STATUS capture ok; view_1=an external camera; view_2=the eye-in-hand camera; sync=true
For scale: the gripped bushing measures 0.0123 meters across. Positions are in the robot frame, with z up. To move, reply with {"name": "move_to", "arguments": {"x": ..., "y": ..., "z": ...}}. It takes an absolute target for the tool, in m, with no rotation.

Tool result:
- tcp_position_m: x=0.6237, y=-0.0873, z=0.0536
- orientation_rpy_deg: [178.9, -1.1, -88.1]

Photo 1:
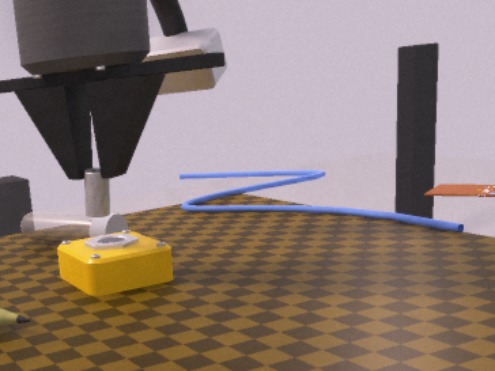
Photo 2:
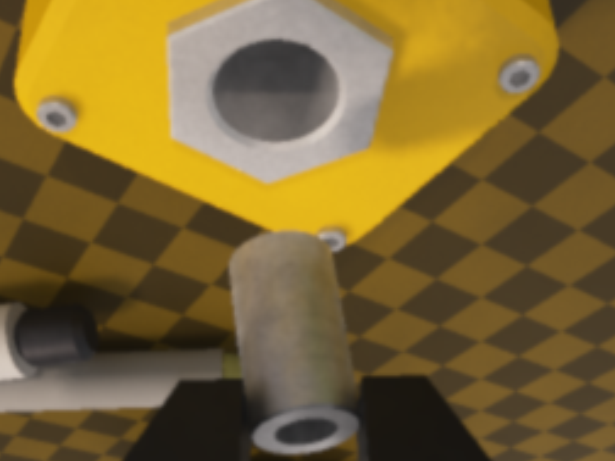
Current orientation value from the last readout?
[178.9, -1.1, -88.1]
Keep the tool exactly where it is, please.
{"name": "move_to", "arguments": {"x": 0.6237, "y": -0.0873, "z": 0.0536}}
